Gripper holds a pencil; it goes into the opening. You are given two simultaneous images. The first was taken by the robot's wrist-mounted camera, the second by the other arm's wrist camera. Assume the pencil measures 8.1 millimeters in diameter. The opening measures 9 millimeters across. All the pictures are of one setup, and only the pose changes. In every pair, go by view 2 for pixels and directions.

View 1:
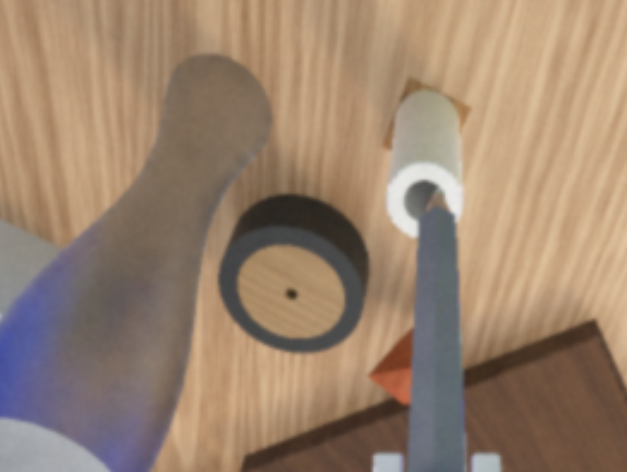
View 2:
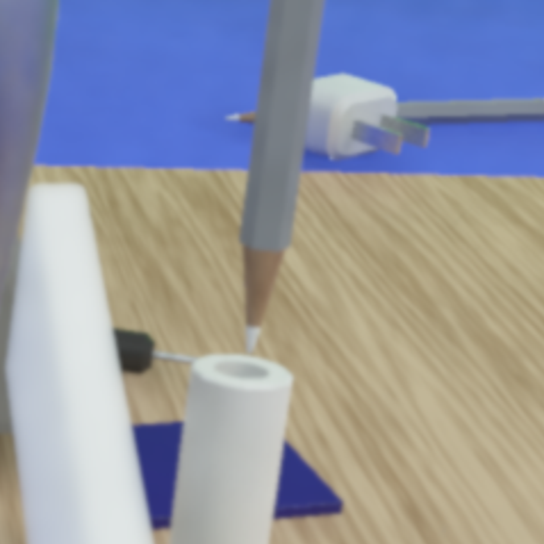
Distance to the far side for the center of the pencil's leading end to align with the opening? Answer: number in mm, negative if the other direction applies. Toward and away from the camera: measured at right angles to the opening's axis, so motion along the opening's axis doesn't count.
-4.2
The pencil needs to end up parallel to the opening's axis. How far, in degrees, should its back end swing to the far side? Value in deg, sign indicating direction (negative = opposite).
0
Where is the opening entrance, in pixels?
(241, 369)
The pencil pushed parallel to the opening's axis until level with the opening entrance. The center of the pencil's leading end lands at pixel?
(248, 362)
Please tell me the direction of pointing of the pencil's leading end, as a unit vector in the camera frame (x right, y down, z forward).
[-0.05, 0.94, 0.33]
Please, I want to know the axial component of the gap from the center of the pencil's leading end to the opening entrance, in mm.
1.9

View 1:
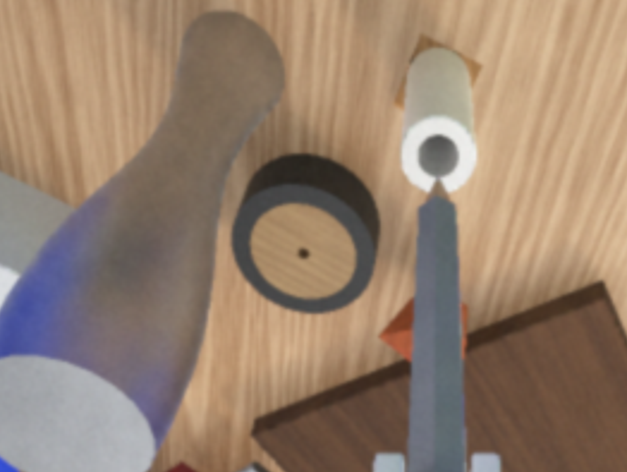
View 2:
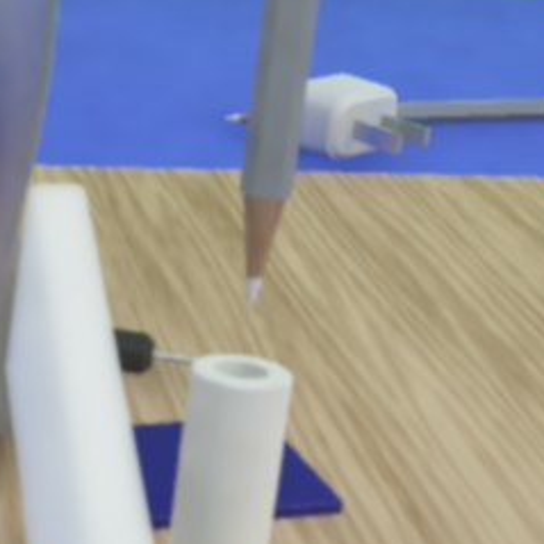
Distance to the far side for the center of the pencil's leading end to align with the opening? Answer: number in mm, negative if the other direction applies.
0.0
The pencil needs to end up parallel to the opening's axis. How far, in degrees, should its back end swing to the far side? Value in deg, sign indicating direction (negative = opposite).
0
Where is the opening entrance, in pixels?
(241, 369)
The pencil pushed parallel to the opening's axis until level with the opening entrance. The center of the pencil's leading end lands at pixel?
(241, 369)
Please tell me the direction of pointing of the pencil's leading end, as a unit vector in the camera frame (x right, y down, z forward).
[-0.05, 0.94, 0.33]
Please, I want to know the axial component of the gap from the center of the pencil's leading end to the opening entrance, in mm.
11.1

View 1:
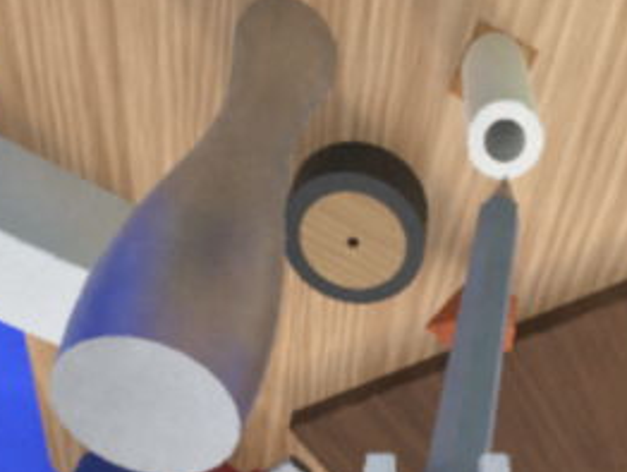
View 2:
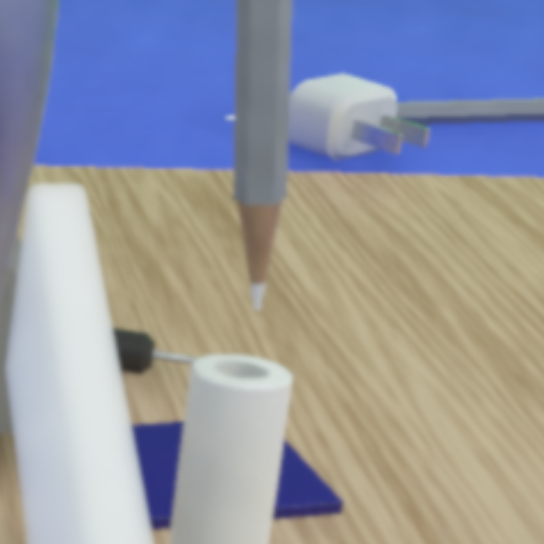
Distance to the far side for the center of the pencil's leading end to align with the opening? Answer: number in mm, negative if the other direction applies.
2.6
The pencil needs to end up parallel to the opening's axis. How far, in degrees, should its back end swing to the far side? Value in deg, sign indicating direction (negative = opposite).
4
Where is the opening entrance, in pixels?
(241, 369)
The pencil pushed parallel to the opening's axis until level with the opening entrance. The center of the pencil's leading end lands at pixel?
(248, 375)
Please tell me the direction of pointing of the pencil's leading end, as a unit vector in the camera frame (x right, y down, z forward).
[0.07, 0.93, 0.36]
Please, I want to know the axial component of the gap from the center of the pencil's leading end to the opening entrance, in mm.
11.2

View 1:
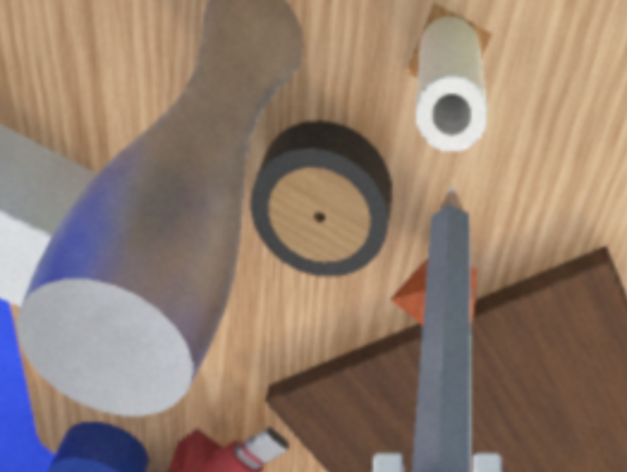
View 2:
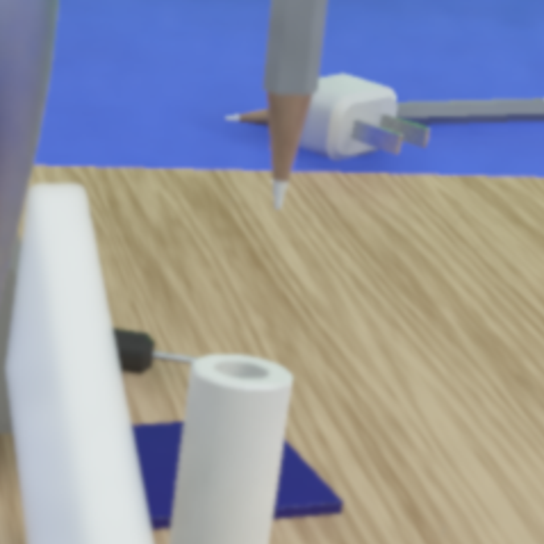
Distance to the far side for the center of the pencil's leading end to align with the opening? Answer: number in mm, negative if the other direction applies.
4.4
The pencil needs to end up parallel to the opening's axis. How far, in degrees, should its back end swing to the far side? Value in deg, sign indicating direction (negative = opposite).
0
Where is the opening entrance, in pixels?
(241, 369)
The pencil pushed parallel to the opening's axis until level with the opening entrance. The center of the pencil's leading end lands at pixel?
(254, 380)
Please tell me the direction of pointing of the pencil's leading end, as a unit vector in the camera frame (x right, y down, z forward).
[-0.02, 0.95, 0.31]
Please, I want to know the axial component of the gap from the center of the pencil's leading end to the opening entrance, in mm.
28.0

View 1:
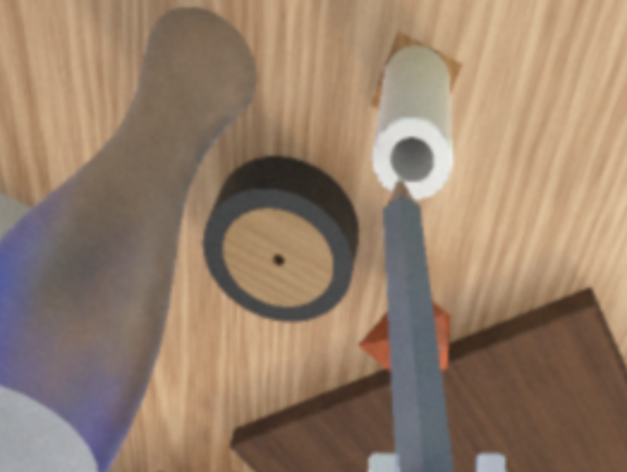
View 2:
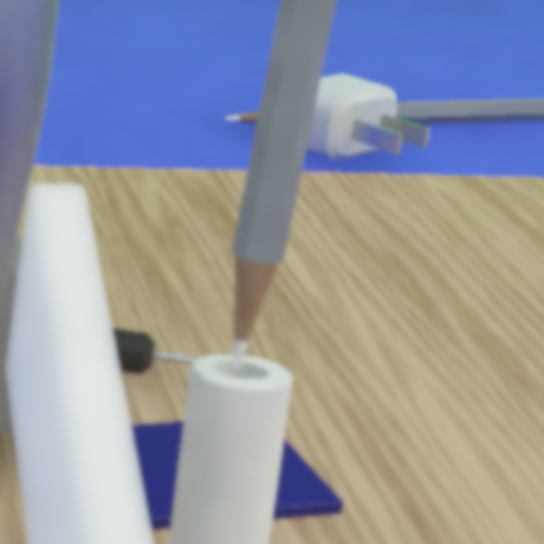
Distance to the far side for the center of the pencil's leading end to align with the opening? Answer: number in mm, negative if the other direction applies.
3.8
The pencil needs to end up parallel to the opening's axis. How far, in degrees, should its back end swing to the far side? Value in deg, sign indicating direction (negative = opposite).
-2
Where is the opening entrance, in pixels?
(241, 369)
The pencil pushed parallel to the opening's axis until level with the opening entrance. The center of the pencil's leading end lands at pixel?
(234, 376)
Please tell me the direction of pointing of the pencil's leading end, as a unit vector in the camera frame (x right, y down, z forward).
[-0.11, 0.94, 0.31]
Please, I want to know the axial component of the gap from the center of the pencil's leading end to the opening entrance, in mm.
1.7
